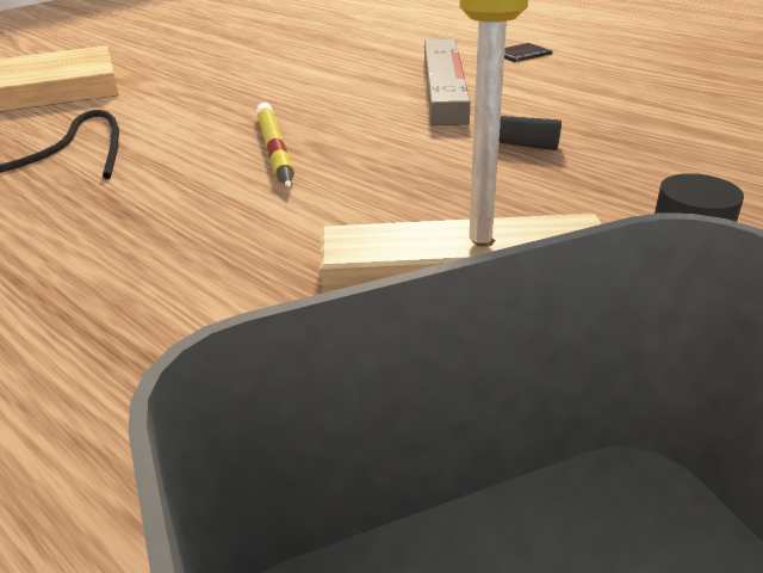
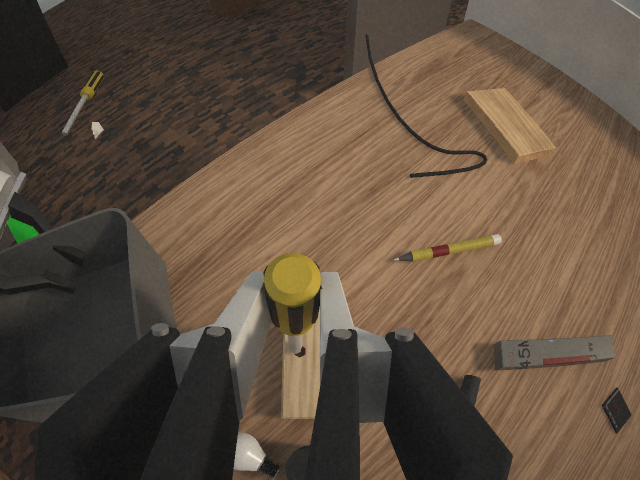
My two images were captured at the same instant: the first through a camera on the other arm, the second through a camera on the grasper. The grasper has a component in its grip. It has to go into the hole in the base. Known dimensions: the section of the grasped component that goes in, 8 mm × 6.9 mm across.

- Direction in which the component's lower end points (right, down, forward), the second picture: [-0.05, 0.48, 0.87]
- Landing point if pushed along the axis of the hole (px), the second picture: (296, 348)
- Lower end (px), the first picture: (480, 239)
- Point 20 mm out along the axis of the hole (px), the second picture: (297, 344)
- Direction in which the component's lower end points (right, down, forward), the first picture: [0.03, 0.85, 0.52]
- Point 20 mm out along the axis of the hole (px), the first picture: (486, 187)
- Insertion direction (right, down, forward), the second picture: [0.00, 0.49, 0.87]
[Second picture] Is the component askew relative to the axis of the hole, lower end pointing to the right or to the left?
Left
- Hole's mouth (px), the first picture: (483, 240)
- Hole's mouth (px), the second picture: (299, 351)
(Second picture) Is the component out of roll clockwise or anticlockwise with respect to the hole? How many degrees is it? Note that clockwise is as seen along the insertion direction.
0°
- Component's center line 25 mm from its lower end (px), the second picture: (295, 339)
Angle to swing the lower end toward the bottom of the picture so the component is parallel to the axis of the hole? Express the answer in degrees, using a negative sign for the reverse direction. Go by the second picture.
0
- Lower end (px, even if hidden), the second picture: (295, 348)
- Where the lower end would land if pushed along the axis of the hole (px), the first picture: (480, 244)
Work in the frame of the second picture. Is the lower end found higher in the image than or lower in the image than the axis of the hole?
Higher
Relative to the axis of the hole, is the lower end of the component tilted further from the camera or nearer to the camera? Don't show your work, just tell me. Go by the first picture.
Nearer
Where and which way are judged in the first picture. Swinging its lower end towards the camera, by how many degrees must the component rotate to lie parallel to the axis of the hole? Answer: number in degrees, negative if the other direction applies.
-3
